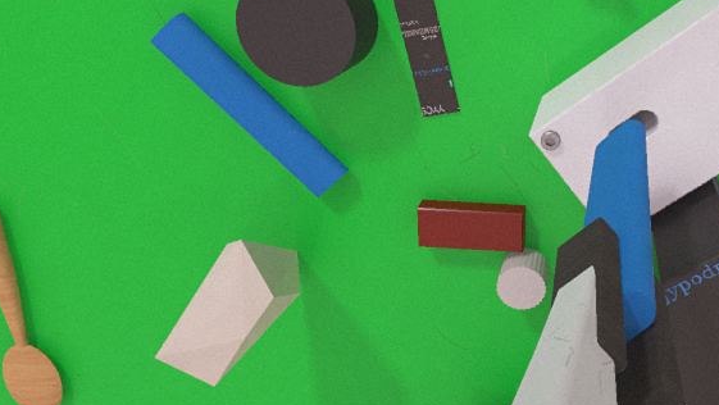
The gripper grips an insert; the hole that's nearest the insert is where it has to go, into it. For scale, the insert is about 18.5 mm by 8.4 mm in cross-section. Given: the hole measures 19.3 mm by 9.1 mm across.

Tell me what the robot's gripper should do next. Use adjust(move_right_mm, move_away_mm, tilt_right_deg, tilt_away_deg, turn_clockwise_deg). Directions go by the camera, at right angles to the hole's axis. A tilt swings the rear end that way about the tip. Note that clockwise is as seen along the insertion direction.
adjust(4.5, 3.1, 2, -1, 7)

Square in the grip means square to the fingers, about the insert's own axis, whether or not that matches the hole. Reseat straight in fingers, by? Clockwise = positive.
+3°

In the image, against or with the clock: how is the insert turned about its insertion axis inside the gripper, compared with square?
against the clock
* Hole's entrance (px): (633, 131)
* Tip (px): (620, 142)
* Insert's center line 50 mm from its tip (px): (616, 218)
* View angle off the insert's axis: 21°
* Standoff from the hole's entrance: 17.7 mm
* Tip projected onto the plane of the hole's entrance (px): (619, 123)
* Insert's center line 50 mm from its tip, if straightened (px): (624, 216)
